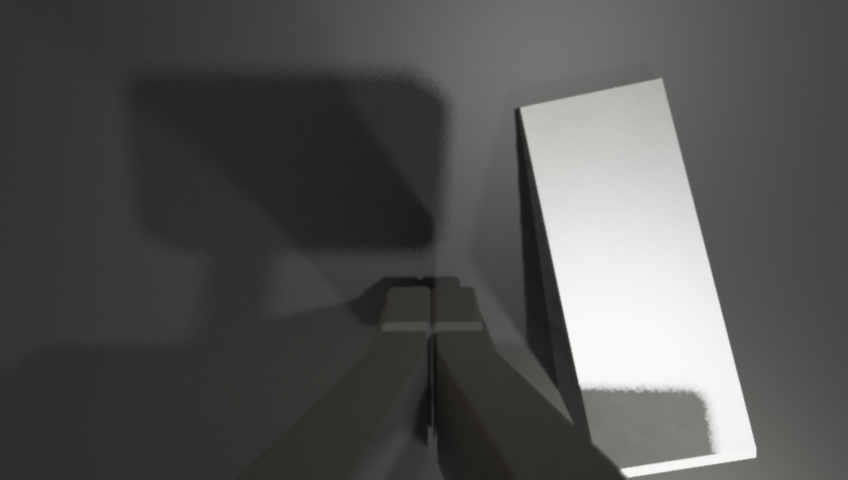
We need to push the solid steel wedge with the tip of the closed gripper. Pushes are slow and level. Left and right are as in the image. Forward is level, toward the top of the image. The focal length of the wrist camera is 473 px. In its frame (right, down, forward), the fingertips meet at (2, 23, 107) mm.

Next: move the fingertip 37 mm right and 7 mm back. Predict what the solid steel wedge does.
It slides, and turns counterclockwise by about 15° (seen from above).

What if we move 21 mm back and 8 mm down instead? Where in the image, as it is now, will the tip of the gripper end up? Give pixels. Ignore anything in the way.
(431, 400)

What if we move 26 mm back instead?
(431, 437)

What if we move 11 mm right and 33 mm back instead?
(476, 463)
